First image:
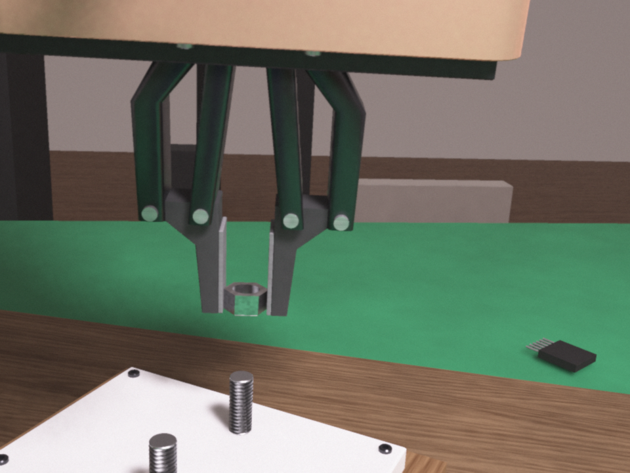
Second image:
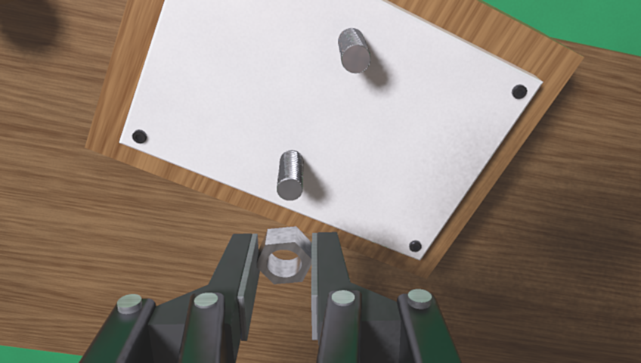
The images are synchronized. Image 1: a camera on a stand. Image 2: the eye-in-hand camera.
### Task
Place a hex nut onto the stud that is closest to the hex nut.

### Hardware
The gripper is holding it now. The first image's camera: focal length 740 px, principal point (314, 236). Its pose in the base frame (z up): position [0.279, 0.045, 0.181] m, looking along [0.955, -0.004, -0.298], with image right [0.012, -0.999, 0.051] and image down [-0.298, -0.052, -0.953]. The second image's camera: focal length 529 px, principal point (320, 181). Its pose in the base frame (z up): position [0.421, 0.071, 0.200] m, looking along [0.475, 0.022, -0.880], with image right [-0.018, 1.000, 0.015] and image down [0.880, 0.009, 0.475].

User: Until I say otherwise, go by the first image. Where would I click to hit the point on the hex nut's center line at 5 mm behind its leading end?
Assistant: (245, 294)
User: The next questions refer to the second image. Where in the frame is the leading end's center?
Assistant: (286, 247)
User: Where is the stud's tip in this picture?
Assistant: (289, 190)
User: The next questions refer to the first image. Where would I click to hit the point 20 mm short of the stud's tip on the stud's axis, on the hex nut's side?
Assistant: (242, 319)
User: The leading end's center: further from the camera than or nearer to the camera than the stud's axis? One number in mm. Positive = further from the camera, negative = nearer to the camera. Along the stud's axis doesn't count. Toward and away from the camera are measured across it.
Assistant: 4.9
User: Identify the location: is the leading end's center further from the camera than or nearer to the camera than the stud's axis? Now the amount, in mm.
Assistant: Further, 4.9 mm
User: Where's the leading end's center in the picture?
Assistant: (245, 308)
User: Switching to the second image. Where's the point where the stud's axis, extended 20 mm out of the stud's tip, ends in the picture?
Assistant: (286, 227)
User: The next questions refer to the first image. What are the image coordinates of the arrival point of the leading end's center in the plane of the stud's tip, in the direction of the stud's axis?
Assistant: (243, 369)
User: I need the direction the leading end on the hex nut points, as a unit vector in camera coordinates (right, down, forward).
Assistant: [-0.08, 0.96, 0.27]
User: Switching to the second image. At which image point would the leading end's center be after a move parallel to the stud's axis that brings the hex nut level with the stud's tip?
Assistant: (289, 204)
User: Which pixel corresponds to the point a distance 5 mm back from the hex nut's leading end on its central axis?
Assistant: (284, 259)
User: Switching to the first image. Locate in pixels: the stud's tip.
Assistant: (241, 376)
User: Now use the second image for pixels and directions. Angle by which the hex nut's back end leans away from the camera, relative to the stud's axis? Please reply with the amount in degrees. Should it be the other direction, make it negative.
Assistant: 2
